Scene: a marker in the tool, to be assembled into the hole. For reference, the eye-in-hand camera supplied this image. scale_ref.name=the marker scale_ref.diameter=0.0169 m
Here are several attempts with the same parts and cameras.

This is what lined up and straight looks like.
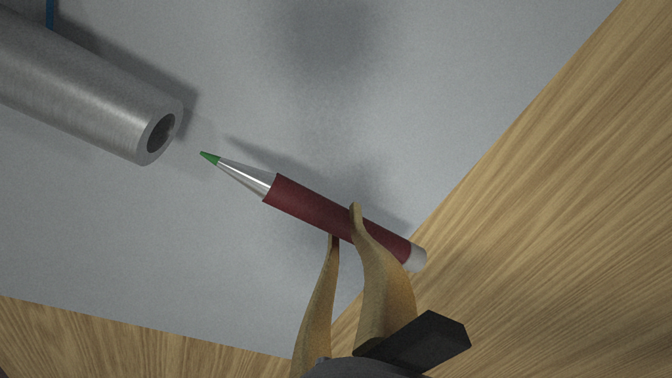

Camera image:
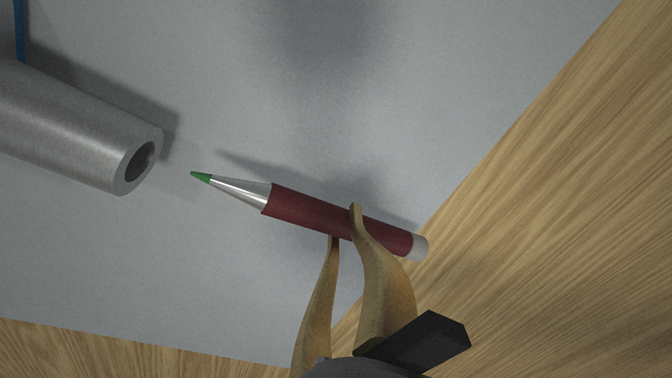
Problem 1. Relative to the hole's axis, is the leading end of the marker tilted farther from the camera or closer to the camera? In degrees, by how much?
Closer, 2°
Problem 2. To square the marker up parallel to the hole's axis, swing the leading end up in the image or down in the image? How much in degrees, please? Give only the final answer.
Up, 6°

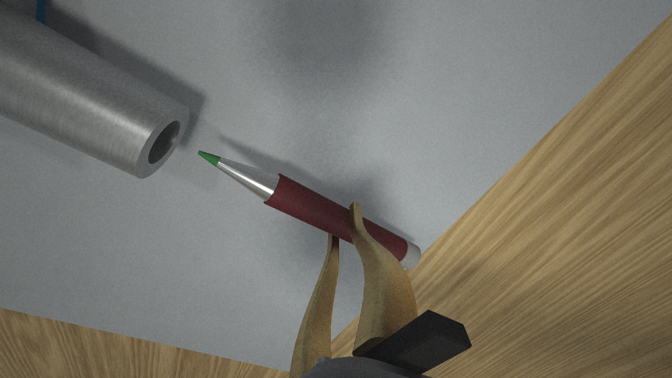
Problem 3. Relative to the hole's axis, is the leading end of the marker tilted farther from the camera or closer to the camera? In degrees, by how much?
Closer, 6°
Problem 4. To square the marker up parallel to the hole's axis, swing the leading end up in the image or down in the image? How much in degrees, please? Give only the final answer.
Up, 2°

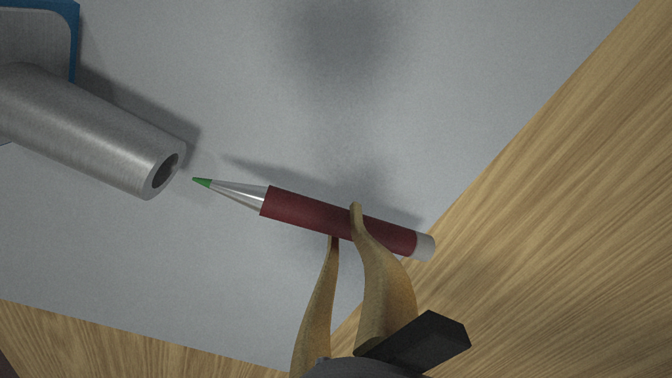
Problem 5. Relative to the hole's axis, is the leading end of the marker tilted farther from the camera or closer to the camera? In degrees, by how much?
Farther, 4°
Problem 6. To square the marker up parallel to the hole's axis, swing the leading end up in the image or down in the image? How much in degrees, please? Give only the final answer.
Up, 10°

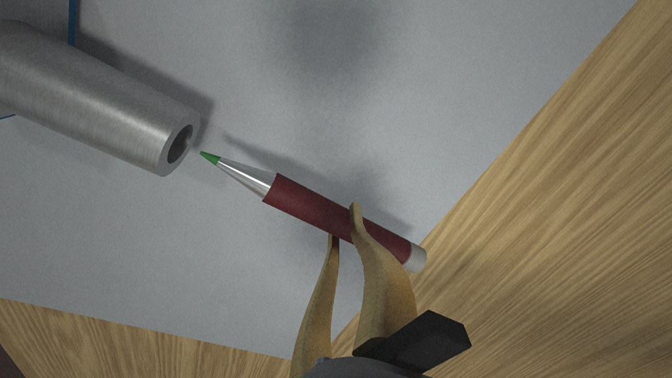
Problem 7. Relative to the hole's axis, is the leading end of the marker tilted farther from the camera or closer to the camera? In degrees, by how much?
Closer, 1°
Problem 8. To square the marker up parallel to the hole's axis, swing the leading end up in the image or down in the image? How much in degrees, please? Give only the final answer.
Down, 1°
